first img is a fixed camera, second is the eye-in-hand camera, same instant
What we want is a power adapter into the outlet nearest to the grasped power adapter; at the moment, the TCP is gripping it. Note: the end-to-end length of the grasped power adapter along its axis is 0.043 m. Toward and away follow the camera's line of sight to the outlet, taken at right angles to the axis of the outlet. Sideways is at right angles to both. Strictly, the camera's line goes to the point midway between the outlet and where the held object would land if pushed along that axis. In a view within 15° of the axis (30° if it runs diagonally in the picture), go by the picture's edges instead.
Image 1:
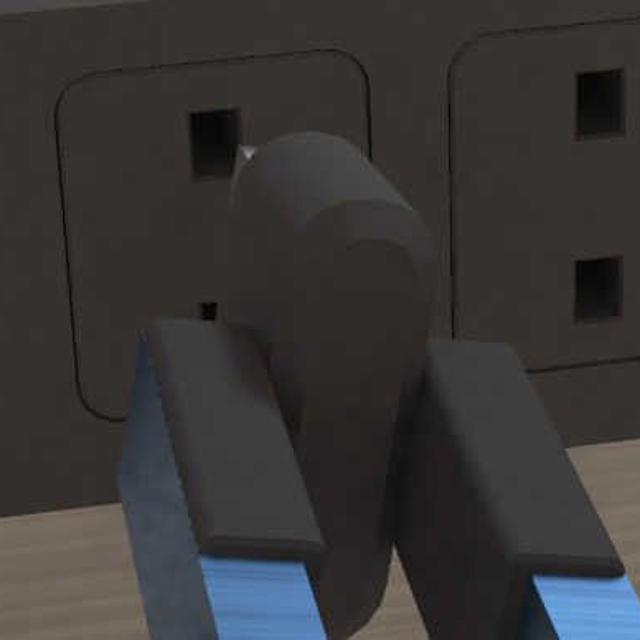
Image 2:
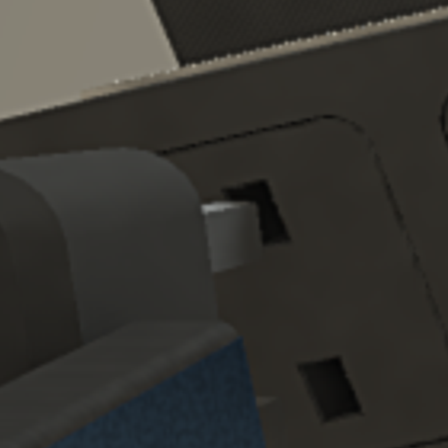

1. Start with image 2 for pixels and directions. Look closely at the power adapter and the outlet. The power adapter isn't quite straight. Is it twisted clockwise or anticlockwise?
clockwise

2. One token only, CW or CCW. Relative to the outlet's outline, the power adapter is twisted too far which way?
CW

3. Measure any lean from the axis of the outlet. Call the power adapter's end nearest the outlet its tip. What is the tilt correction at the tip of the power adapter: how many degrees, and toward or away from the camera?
6° toward the camera

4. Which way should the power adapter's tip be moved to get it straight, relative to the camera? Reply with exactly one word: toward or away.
toward

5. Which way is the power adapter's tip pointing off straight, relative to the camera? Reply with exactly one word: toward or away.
away

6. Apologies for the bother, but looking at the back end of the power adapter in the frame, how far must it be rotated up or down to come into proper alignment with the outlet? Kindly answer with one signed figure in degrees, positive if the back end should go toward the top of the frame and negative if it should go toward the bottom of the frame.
-5°

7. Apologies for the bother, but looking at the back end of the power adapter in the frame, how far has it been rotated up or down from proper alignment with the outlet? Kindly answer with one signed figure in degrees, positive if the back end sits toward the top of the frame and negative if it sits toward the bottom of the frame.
+5°
